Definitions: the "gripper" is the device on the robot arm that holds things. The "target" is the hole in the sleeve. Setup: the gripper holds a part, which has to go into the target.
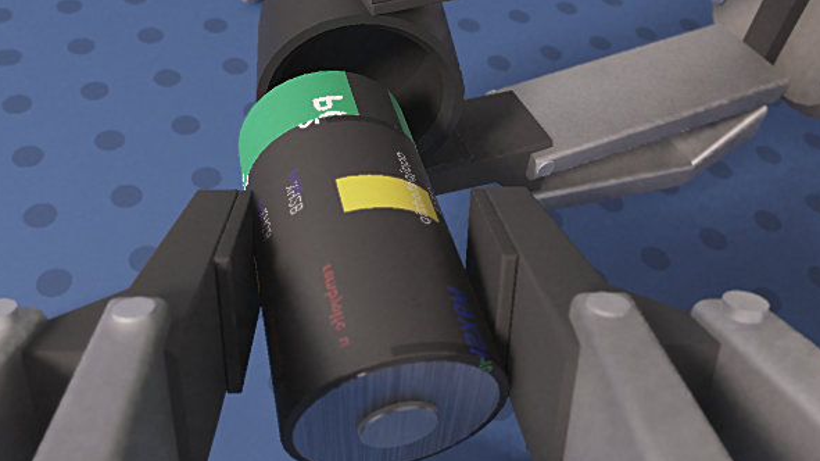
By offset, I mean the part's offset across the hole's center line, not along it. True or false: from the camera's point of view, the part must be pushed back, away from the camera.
False
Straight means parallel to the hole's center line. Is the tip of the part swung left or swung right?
It's swung left.
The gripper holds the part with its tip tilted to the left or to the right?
The tip is tilted to the left.
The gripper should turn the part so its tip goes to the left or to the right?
So the tip goes to the right.
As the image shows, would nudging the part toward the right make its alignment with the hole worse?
No
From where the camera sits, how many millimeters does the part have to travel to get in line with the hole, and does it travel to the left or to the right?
8 mm, to the right
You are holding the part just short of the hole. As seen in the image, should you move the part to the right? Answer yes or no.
Yes
